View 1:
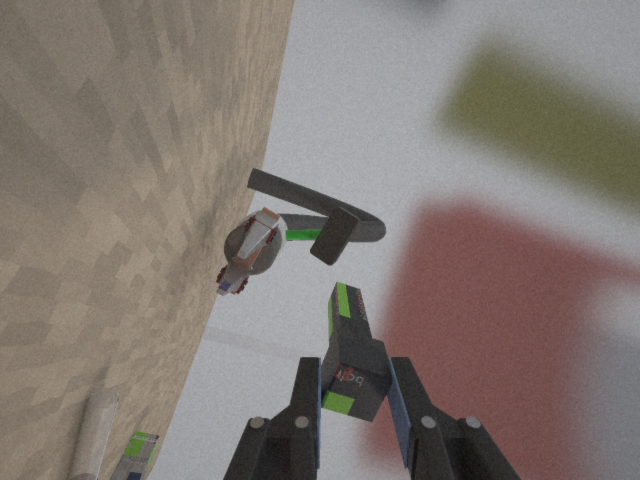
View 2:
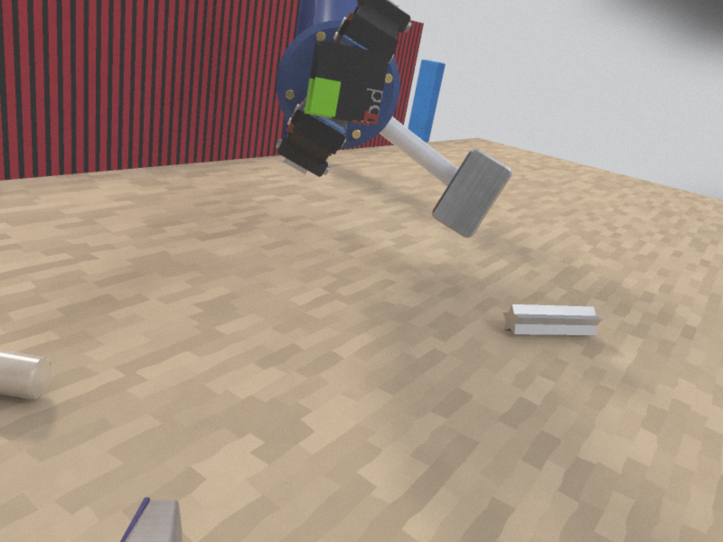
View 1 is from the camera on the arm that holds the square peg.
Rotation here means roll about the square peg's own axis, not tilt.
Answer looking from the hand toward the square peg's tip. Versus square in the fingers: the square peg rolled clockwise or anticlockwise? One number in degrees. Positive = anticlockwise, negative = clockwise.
-20
